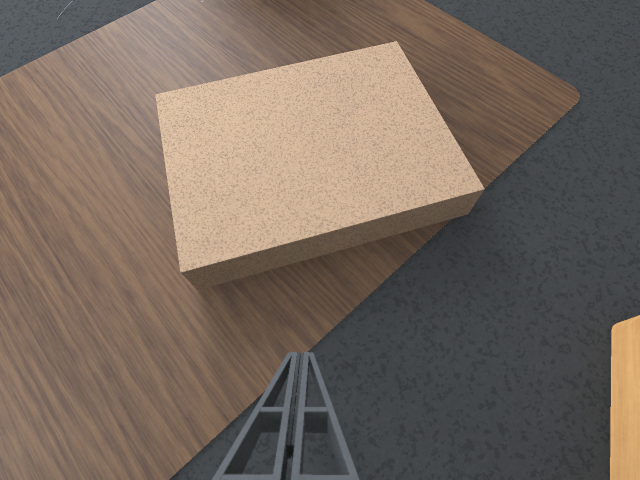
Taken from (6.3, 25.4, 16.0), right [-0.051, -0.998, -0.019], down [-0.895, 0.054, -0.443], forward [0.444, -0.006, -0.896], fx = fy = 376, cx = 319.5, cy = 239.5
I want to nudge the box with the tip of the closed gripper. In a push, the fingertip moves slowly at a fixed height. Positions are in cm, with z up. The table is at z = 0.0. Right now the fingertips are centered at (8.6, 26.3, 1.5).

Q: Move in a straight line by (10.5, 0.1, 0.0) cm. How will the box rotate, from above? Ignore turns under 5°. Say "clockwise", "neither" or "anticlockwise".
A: clockwise

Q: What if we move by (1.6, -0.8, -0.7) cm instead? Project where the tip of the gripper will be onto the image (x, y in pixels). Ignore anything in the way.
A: (321, 318)
